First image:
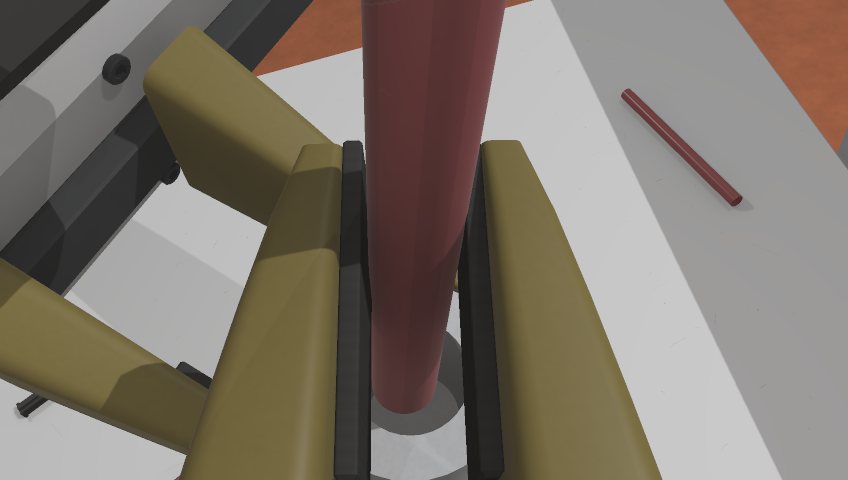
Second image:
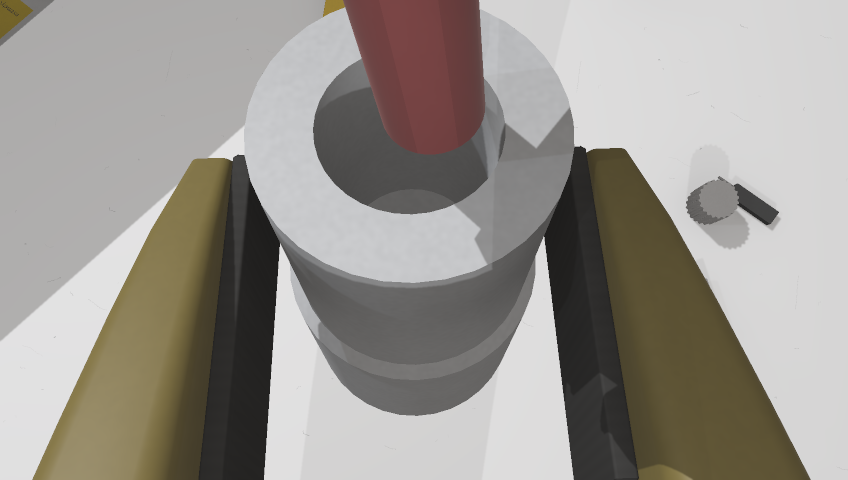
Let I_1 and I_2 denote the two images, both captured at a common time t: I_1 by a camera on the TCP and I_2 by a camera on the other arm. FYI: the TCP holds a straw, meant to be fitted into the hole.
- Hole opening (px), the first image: [410, 375]
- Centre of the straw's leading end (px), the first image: [403, 382]
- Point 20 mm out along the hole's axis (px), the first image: [408, 330]
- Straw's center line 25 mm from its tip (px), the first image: [410, 301]
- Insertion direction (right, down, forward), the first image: [0.00, 0.44, 0.90]
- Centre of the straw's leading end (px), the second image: [432, 107]
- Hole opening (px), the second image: [409, 126]
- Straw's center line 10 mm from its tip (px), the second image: [418, 34]
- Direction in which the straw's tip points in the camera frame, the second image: [0.11, 0.36, 0.93]
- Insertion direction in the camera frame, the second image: [0.00, 0.38, 0.93]
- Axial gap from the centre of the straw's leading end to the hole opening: 2.8 mm
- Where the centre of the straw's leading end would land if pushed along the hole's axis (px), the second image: [432, 124]
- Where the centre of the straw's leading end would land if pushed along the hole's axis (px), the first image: [404, 387]
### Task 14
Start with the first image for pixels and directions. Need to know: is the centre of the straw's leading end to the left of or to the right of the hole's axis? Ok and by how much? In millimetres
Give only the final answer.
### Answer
Left, 0.9 mm
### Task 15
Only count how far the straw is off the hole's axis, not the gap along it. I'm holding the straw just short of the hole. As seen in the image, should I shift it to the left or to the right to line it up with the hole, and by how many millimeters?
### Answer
To the right, 0.9 mm
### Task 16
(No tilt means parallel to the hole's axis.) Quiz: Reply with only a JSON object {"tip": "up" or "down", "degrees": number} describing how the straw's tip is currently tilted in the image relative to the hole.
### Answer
{"tip": "down", "degrees": 6}
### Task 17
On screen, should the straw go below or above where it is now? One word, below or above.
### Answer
above
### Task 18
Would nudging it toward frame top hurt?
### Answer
No
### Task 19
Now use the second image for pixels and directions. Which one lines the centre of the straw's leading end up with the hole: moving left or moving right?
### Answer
Left
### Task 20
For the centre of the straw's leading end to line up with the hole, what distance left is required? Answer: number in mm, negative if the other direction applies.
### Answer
2.0
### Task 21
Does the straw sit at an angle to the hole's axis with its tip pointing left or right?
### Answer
Right
